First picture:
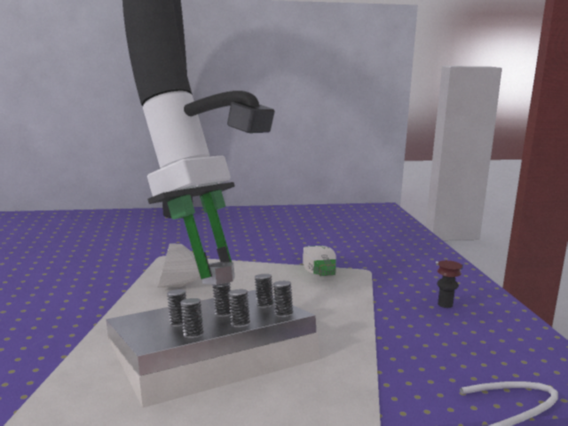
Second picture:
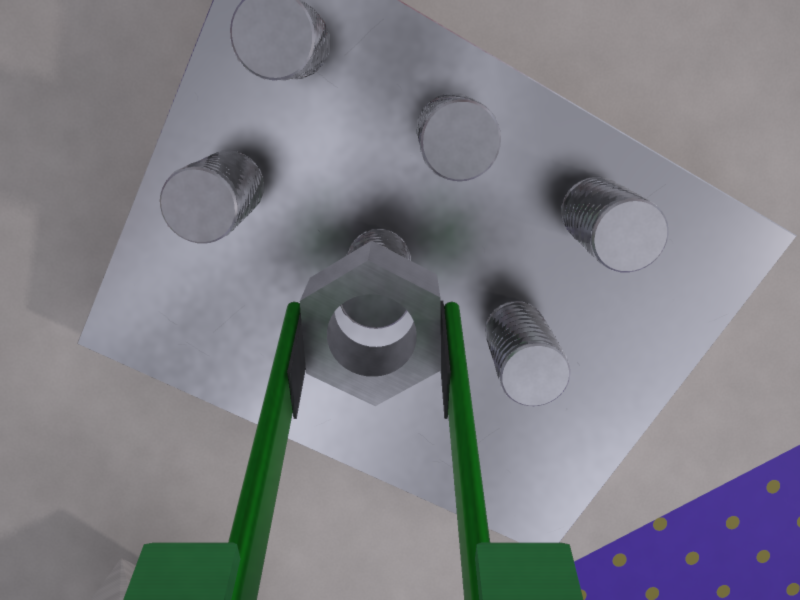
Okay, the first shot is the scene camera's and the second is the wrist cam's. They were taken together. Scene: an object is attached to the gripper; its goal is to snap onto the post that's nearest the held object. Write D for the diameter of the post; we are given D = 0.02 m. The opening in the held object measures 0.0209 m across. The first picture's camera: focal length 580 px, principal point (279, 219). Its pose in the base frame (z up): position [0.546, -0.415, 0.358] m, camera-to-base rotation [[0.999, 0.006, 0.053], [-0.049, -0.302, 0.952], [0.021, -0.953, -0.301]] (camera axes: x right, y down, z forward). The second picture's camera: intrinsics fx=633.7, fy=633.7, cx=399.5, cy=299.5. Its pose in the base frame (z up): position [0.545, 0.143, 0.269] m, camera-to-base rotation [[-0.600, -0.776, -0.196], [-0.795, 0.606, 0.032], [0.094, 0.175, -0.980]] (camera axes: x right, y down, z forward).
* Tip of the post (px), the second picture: (375, 295)
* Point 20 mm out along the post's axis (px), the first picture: (219, 264)
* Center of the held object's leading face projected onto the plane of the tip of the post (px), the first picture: (219, 283)

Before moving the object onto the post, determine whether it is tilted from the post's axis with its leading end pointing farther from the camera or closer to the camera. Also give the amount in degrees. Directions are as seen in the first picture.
Closer, 1°
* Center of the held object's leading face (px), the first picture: (218, 280)
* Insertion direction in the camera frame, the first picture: [0.07, 0.99, 0.13]
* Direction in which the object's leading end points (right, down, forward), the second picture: [0.01, -0.35, 0.94]

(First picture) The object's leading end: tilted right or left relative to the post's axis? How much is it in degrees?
0°
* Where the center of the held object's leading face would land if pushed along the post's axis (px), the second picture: (375, 306)
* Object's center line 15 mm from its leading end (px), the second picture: (372, 333)

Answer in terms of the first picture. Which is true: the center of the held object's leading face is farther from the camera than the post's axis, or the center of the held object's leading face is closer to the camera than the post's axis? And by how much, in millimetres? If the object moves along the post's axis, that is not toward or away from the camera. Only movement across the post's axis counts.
Farther, 1.9 mm
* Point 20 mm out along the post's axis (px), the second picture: (371, 325)
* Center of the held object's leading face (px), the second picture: (374, 309)
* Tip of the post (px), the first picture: (221, 283)
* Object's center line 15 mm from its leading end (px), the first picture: (217, 266)

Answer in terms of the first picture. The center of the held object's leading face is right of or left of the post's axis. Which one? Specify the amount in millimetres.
Left, 2.2 mm

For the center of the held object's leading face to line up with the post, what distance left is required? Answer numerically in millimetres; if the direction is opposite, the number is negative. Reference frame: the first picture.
-2.2

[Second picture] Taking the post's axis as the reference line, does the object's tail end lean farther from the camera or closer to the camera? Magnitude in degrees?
0°

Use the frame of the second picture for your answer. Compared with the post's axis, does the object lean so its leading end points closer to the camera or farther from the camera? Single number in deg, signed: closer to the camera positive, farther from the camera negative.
0

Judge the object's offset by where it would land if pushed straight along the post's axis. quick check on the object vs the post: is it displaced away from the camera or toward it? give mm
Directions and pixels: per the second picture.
away from the camera, 2.9 mm

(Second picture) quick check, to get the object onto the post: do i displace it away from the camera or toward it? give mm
toward the camera, 2.9 mm
